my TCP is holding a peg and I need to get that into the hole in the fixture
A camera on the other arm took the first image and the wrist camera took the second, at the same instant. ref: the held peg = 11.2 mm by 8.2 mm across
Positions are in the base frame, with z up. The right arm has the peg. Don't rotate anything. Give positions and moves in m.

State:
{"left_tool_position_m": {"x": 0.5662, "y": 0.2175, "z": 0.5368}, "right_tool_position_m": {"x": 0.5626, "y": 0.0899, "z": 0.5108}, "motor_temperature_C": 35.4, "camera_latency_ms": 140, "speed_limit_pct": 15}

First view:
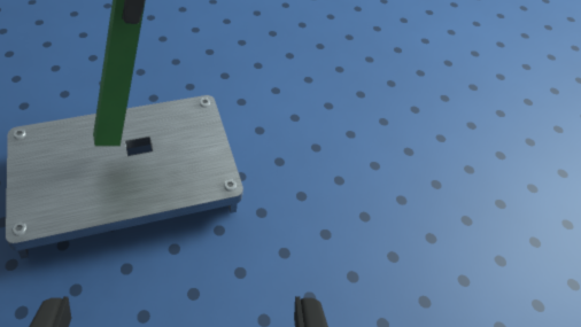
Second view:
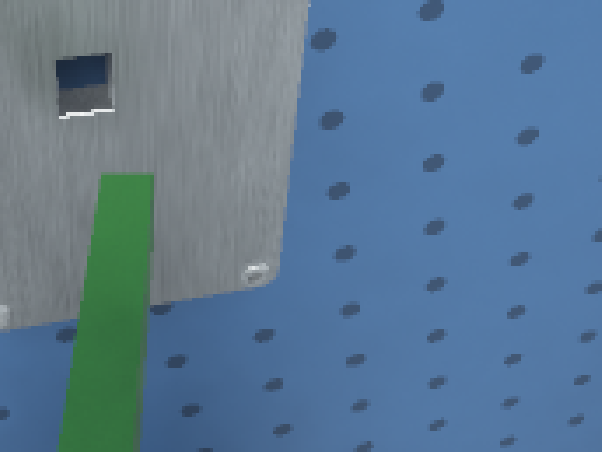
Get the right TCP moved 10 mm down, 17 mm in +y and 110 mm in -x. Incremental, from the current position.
{"x": -0.1100, "y": 0.0170, "z": -0.0100}
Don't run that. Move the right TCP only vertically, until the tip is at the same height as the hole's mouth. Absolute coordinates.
{"x": 0.5626, "y": 0.0899, "z": 0.4974}
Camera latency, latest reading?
140 ms
